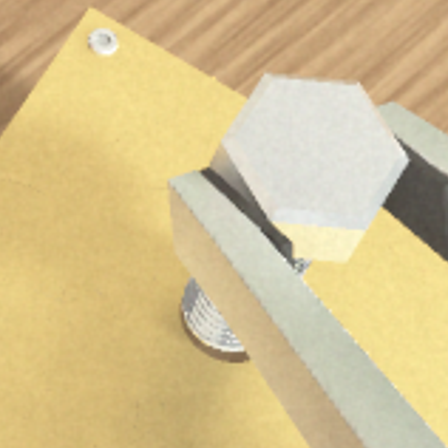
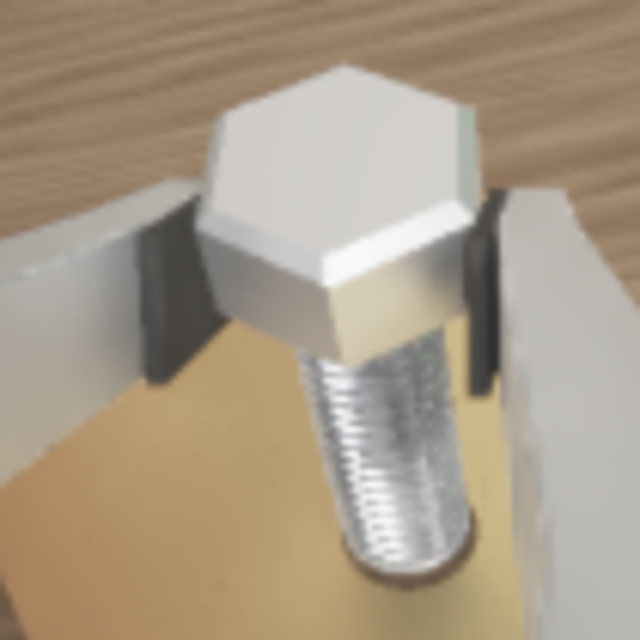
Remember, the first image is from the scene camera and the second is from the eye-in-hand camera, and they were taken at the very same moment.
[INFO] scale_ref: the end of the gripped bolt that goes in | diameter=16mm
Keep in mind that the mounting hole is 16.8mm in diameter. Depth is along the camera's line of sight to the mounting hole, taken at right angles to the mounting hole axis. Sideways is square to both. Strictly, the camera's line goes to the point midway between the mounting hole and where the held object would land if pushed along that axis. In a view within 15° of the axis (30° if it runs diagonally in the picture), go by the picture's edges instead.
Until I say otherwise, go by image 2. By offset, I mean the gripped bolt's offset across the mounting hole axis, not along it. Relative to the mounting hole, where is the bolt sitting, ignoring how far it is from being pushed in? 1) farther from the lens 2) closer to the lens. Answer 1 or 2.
1
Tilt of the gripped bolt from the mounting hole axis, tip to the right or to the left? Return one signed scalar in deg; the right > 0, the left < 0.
0
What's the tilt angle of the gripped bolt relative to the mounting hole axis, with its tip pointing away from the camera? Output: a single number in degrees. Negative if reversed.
1
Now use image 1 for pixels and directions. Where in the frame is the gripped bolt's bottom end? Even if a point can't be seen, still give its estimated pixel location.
[227, 309]
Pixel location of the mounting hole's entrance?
[229, 316]
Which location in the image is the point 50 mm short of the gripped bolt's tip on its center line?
[298, 180]
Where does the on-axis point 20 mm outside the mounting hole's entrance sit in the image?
[255, 265]
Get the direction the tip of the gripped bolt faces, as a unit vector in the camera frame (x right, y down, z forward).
[-0.09, 0.53, 0.84]
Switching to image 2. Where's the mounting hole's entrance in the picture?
[409, 531]
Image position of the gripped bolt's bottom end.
[405, 521]
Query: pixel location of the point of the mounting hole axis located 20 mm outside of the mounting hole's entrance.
[391, 436]
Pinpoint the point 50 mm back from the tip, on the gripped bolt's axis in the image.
[352, 246]
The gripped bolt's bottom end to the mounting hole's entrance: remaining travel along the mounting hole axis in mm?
1.3 mm
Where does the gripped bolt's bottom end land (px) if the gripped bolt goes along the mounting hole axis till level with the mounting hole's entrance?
[406, 526]
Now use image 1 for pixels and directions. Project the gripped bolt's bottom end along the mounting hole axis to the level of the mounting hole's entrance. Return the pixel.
[225, 313]
